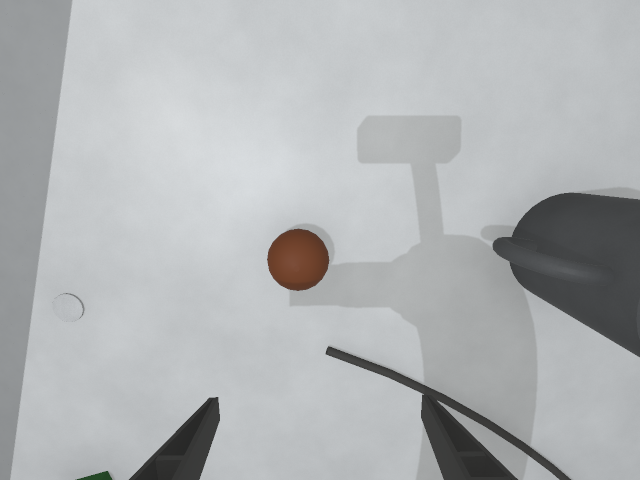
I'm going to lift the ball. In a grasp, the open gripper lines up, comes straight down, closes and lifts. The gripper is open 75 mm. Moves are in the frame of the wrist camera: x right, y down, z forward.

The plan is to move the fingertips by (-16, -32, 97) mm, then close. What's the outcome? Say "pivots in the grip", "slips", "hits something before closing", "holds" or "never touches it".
slips

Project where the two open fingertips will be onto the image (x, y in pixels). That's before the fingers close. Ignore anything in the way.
(238, 286) and (352, 285)

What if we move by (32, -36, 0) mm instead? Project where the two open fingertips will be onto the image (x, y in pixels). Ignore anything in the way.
(305, 311) and (507, 309)

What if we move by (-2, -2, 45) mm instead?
(240, 359) and (390, 358)

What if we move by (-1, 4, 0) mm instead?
(217, 419) and (419, 416)

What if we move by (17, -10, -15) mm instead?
(258, 400) and (487, 397)

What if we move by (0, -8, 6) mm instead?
(224, 380) and (416, 378)

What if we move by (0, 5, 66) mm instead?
(253, 359) and (386, 357)
